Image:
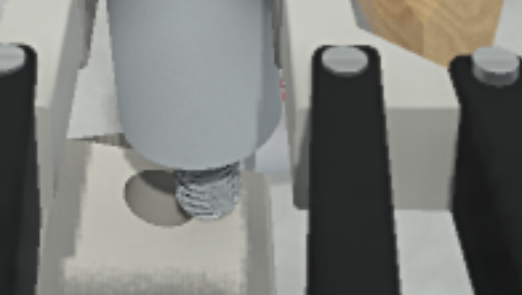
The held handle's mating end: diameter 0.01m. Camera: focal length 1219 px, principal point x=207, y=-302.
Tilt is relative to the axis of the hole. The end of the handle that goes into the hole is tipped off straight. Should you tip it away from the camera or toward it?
toward
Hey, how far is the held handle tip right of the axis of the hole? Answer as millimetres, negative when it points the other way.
7
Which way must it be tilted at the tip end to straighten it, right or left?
left
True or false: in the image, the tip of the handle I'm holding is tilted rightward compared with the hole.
True
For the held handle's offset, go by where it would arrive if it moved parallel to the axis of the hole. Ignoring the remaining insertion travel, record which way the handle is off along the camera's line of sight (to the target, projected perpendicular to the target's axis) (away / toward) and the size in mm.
Away, 2 mm
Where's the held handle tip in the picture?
x=209, y=194
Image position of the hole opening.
x=161, y=197
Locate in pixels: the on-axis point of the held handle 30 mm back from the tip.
x=194, y=42
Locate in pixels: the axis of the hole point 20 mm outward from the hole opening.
x=189, y=91
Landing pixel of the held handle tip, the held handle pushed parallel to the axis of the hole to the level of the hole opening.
x=207, y=201
